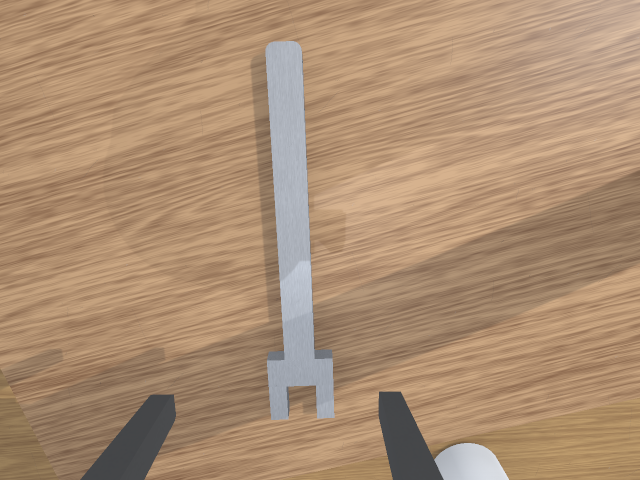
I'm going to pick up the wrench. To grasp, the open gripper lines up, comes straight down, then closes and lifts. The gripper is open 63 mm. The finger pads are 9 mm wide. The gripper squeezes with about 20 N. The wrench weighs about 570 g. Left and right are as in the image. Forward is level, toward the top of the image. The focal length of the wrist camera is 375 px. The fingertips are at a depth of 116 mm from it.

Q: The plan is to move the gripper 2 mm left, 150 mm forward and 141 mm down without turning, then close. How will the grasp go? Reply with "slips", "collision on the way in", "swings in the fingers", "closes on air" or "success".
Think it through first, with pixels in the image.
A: Open fingertips: (237, 20) and (345, 19)
Their height above the table: 4 mm
Way in: clear.
Between the pads: nothing. They close 9 mm to the side of it.
Answer: closes on air

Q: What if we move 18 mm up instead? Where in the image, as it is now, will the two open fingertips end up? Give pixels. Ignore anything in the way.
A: (149, 450) and (389, 447)

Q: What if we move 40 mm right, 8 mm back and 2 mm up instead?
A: (306, 431) and (509, 428)

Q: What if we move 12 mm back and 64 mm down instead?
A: (226, 339) and (356, 337)

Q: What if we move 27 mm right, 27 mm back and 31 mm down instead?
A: (274, 412) and (429, 410)
